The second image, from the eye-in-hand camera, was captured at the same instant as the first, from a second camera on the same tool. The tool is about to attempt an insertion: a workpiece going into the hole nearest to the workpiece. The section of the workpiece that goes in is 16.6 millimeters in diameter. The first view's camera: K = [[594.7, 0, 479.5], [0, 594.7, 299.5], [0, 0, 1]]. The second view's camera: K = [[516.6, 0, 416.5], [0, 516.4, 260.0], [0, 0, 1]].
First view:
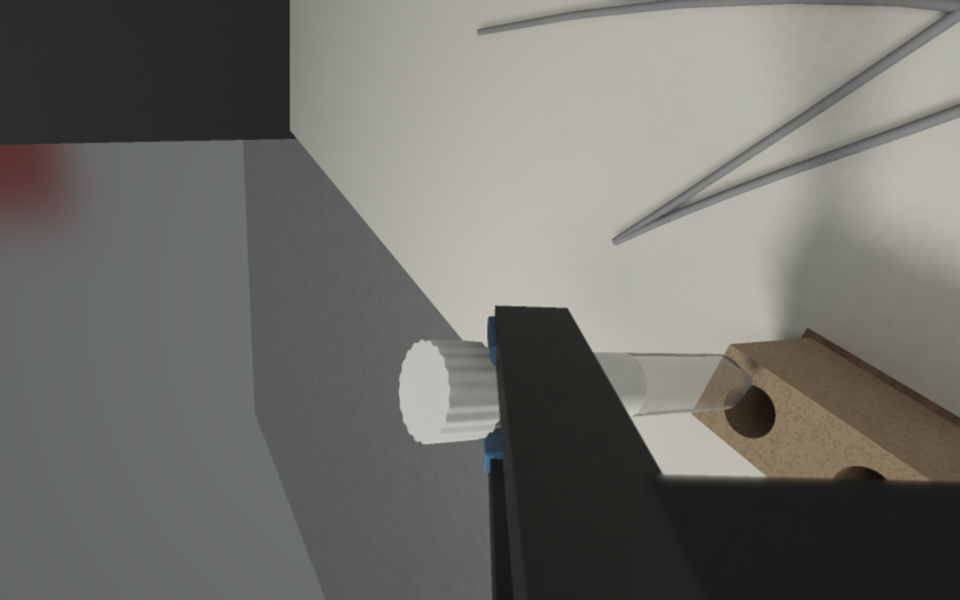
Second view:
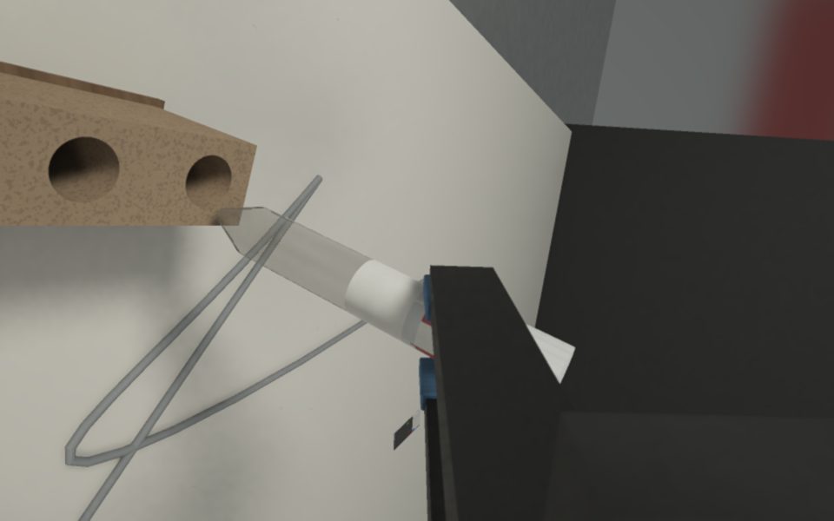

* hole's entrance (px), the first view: (748, 411)
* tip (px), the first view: (746, 380)
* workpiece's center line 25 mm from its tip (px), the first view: (697, 382)
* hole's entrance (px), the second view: (209, 181)
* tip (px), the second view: (221, 214)
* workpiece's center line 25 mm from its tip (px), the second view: (278, 243)
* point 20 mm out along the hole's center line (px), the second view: (252, 201)
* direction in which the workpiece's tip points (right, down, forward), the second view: [-0.84, -0.39, 0.37]
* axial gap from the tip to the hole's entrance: 4 mm
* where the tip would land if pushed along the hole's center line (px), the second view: (213, 210)
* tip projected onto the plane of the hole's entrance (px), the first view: (753, 379)
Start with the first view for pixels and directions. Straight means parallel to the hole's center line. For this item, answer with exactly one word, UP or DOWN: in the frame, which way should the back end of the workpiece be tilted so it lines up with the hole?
DOWN
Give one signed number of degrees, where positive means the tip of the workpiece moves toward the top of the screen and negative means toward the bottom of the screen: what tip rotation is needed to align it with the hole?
4
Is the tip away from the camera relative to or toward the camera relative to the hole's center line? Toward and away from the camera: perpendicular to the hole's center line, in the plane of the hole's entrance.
toward
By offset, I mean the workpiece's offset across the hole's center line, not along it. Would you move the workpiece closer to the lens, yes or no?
No
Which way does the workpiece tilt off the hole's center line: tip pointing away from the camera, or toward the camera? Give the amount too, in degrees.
toward, 1°
